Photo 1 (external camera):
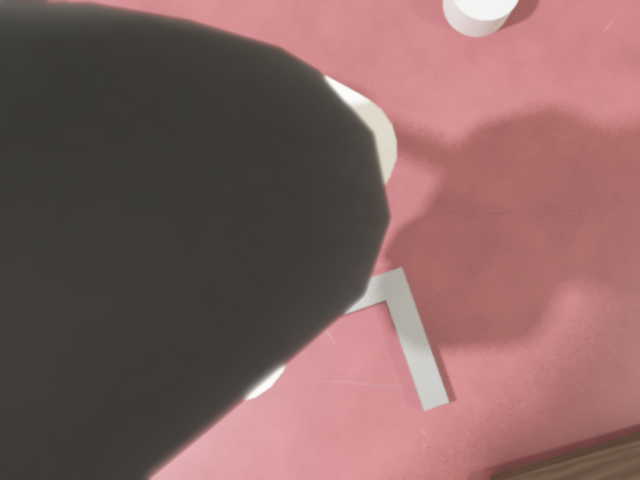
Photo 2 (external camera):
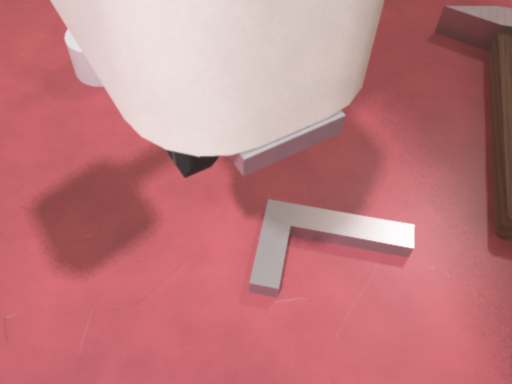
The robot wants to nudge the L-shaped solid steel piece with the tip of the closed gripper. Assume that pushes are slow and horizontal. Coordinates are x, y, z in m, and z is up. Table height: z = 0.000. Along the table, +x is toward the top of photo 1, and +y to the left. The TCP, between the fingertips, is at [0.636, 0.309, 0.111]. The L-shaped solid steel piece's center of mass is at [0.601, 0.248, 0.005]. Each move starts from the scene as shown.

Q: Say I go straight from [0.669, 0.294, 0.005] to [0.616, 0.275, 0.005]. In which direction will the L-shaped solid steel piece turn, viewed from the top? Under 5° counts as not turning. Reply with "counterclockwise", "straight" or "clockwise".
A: counterclockwise

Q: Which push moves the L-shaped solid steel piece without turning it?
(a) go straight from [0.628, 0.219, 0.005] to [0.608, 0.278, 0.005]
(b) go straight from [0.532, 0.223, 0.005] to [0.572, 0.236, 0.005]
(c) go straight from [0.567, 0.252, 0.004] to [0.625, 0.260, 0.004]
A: (b)

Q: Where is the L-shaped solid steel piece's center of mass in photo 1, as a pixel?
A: [392, 325]

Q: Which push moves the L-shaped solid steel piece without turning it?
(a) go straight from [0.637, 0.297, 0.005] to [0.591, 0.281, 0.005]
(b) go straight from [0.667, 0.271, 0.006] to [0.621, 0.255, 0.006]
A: (b)

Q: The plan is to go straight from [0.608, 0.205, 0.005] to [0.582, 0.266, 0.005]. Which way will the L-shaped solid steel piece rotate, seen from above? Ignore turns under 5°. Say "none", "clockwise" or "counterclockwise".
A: clockwise

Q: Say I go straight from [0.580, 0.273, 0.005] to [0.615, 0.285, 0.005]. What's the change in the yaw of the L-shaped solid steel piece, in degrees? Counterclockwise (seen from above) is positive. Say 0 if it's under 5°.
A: -20

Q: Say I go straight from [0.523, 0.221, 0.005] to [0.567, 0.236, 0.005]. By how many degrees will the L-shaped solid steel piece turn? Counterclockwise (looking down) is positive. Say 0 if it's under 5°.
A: 0
